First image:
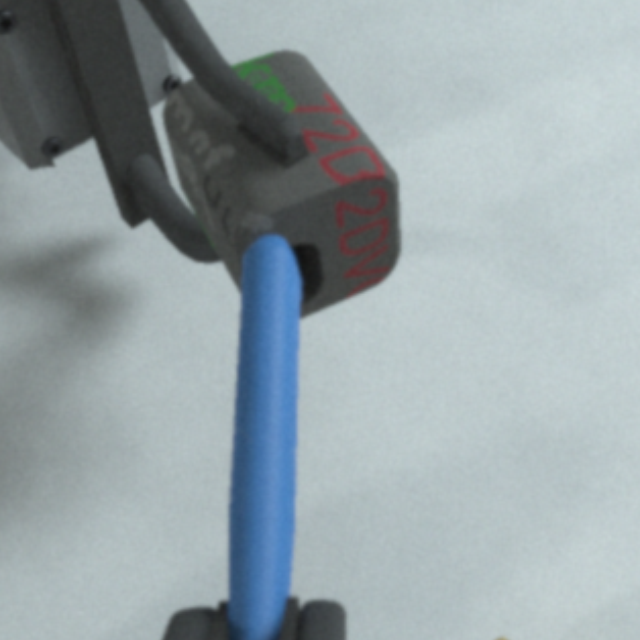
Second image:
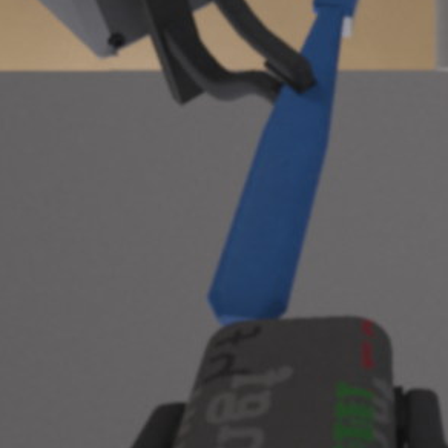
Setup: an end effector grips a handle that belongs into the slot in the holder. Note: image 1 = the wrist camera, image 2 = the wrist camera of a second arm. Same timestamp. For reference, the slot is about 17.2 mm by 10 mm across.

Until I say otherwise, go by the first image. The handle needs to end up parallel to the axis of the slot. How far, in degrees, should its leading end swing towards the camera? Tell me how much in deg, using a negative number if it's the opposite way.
-3
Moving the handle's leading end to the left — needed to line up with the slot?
No
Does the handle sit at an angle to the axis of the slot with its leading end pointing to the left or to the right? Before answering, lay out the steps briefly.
Leading end at (273, 250)
50 mm back along its center line: (261, 548)
If it were straight, that would be at (416, 482)
The difference has a component of 169.6 px to the left
At about 7.3 px/mm, that's 169.6 / 7.3 = 23.2 mm
Its tail end leans asin(23.2 / 50) = 28° that way, so its leading end points to the right
=> Right
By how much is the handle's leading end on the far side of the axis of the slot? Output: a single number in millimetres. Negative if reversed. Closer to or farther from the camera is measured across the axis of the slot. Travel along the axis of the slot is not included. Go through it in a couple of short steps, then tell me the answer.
The first image: leading end at (273, 250), slot at (297, 276)
The second image: leading end at (241, 323), slot at (317, 353)
Let g be the gap along the axis, d the offset away from the first image's camera, and s the offset to the right in the first image
s ≈ -1.1 mm
In the first image it looks -6.0 mm out along the axis: 0.79 g + 0.62 d = -6.0
In the second image it looks -14.8 mm across the axis (right is positive): 0.99 d - 0.11 s = -14.8
Solving: g = 4.2 mm, d = -15.1 mm
=> -15.1
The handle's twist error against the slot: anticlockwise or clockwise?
The twist error is anticlockwise.
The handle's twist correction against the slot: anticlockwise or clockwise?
The twist correction is clockwise.
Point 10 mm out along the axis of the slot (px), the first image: (320, 314)
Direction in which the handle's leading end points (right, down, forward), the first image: [-0.08, -0.84, 0.54]
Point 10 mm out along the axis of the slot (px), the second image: (321, 321)
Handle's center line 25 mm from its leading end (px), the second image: (273, 215)
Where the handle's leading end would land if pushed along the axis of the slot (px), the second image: (238, 337)
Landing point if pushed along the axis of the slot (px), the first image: (263, 234)
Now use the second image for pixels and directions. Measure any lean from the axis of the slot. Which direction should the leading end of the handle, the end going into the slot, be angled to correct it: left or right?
right
